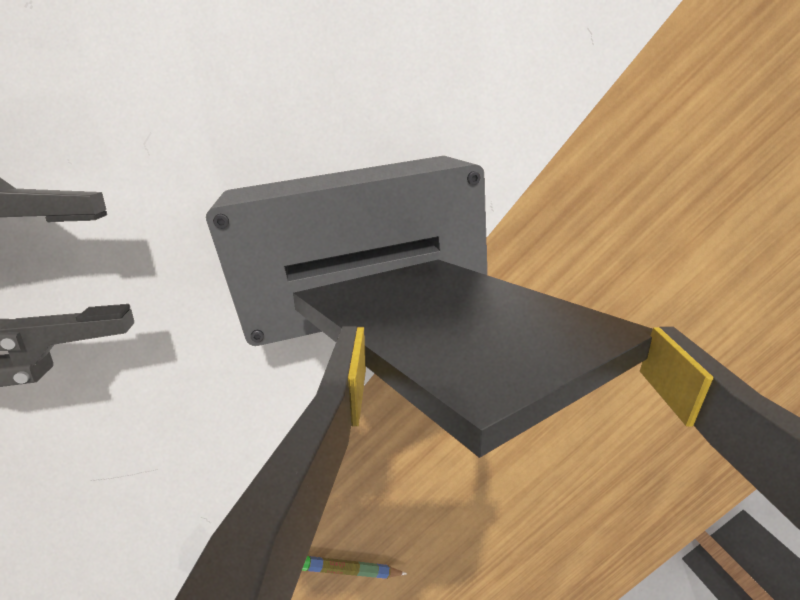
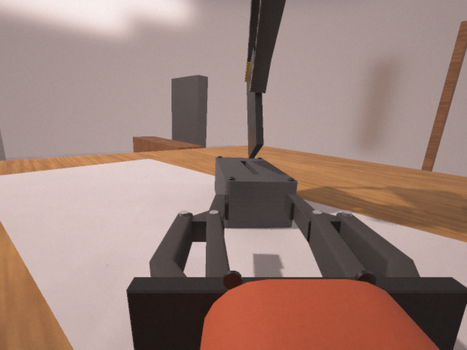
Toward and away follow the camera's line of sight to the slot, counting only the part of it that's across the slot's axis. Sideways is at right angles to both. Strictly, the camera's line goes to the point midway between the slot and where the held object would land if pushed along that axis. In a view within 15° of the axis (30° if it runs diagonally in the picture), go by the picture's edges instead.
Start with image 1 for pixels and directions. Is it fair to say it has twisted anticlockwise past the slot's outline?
No
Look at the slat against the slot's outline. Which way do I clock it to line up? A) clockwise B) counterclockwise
B
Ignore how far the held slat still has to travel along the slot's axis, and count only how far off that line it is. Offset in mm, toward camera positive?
-5.1 mm
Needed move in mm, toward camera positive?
5.1 mm
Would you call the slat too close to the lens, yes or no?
No
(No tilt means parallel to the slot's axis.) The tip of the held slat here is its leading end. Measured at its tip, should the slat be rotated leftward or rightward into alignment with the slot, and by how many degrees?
Rightward, 20°
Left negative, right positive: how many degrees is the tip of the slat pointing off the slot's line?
-20°
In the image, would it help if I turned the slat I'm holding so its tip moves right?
Yes
